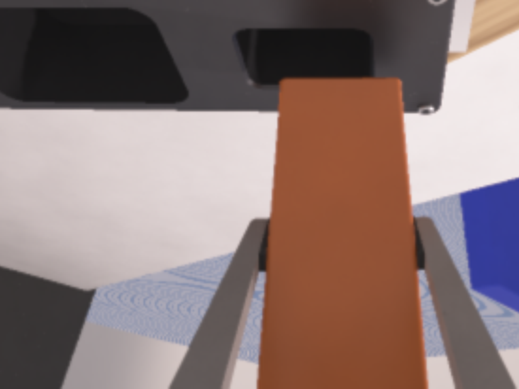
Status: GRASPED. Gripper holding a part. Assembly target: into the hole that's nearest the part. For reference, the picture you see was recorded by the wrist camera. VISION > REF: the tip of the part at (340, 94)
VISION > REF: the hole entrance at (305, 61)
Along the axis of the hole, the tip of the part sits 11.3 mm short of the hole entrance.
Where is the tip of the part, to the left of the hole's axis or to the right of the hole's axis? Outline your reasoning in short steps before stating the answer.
Leading end at (340, 94), hole at (305, 61)
Gap along the axis ≈ 11.3 mm
Pushed straight in, it lands at (342, 62)
Its miss has a component of 36.7 px right
Scale that way ≈ 3.24 px/mm
Offset = 36.7 / 3.24 = 11.3 mm
=> Right
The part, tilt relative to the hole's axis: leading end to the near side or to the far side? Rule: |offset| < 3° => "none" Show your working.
If it were straight, the part would be seen about 58° from end-on
It's seen about 65° from end-on
Its rear end leans 65 - 58 = 7° to the far side, so its leading end points to the near side
=> Near side
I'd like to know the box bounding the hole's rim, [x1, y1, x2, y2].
[232, 30, 371, 88]
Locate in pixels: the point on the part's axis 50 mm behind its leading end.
(342, 306)
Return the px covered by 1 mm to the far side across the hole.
1.9
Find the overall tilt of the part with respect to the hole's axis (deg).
8°
